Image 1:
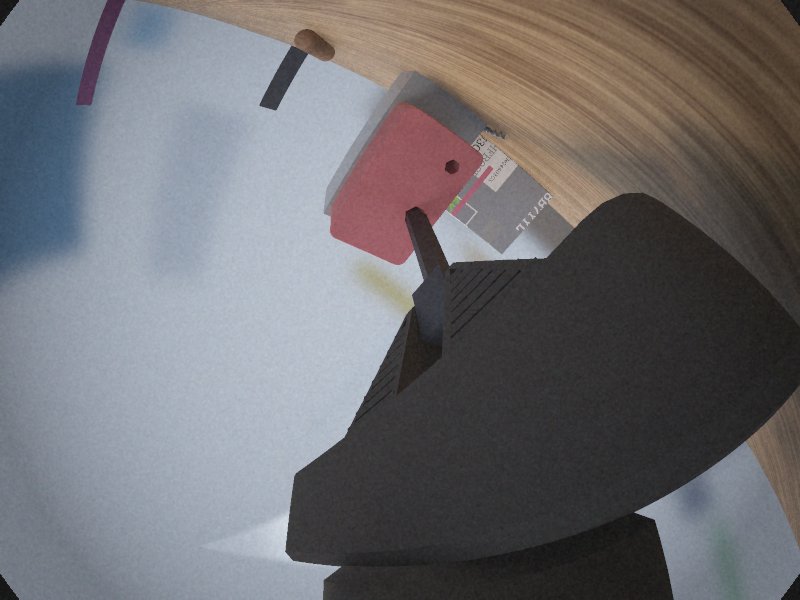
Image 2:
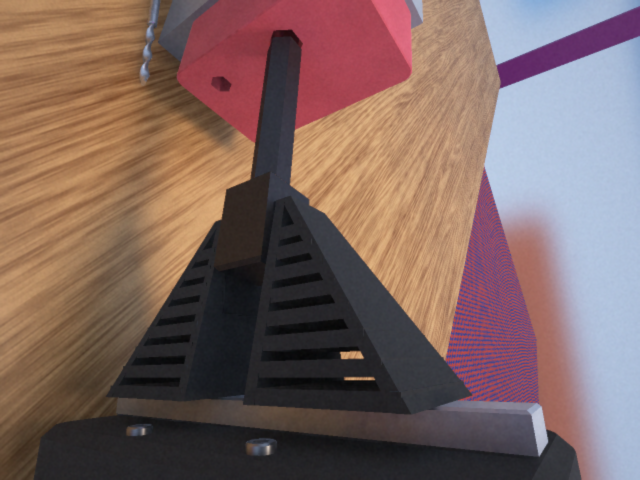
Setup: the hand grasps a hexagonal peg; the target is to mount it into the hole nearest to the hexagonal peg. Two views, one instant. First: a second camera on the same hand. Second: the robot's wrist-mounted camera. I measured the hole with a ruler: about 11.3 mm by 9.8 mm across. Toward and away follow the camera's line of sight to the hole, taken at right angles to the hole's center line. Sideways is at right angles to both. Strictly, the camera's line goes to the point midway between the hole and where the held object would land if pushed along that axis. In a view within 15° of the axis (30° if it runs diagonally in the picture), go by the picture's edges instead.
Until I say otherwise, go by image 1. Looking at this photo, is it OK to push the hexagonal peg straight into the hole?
Yes. It's lined up and straight, so slide it straight in.
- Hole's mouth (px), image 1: (414, 216)
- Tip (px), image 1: (416, 218)
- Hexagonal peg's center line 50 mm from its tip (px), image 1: (440, 283)
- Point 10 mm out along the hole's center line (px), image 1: (419, 225)
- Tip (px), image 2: (284, 49)
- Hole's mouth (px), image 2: (285, 44)
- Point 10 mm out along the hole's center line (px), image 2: (281, 66)
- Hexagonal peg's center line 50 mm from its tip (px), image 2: (269, 185)
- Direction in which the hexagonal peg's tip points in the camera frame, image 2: [0.05, -0.92, 0.39]
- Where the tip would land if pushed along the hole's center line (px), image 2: (285, 44)
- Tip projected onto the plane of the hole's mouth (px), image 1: (414, 216)
